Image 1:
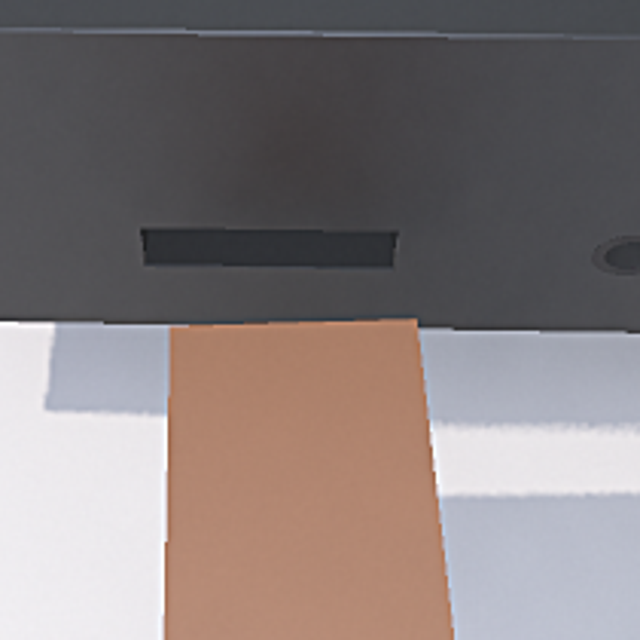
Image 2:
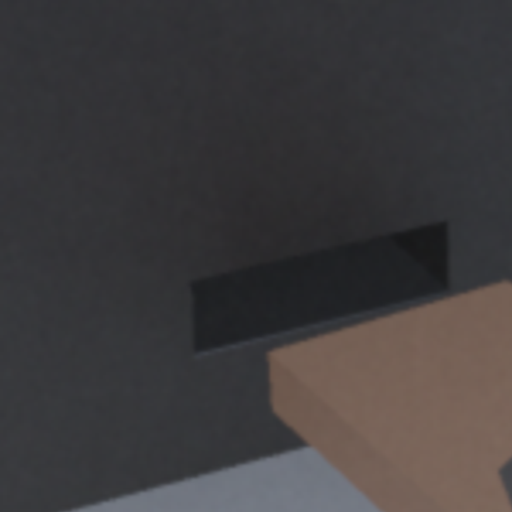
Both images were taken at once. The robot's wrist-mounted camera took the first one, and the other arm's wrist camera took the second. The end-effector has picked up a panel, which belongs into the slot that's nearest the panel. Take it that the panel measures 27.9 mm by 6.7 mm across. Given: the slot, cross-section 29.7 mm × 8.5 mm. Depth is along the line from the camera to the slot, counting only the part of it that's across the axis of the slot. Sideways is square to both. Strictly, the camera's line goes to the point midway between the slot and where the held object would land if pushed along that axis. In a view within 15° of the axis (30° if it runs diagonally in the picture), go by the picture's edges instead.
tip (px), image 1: (293, 336)
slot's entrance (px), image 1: (269, 249)
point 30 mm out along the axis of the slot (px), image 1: (267, 509)
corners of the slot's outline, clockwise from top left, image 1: (141, 228), (397, 232), (392, 270), (145, 266)
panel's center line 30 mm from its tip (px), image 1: (306, 613)
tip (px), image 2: (391, 343)
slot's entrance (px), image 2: (325, 287)
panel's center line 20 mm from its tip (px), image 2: (491, 425)
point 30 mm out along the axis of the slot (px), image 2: (461, 419)
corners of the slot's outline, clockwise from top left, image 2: (192, 282), (450, 221), (450, 291), (196, 355)
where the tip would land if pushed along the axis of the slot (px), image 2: (350, 304)
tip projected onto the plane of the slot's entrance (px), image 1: (292, 262)
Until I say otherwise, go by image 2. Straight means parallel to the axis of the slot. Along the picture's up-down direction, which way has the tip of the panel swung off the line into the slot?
Downward
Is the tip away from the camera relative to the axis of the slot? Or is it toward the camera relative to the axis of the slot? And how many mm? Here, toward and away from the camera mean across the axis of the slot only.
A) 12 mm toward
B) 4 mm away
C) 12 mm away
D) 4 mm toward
B
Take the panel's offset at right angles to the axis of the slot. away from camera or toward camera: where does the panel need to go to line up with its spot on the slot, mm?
toward camera, 4 mm
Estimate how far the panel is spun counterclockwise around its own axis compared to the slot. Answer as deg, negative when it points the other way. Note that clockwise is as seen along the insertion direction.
1
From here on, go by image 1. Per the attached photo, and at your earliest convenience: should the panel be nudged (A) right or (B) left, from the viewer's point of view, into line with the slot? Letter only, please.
B
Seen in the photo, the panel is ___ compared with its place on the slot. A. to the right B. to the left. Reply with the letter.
A
